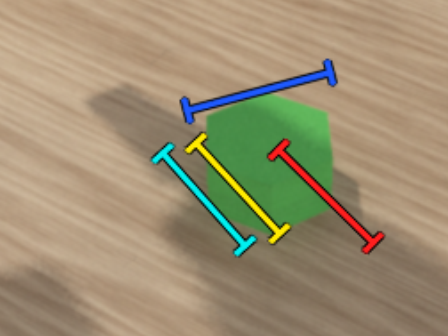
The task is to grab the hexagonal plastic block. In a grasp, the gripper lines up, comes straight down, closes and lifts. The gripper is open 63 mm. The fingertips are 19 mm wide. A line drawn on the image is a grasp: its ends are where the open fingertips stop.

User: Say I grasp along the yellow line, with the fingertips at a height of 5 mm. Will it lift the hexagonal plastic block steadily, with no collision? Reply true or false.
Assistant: true
